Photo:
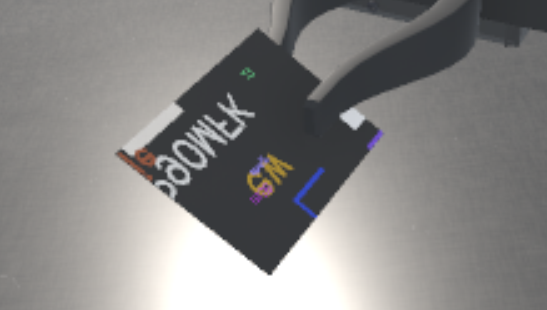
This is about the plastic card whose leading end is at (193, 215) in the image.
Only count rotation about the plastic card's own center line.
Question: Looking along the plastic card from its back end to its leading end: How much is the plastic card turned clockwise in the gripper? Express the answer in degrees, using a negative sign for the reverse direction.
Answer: -31
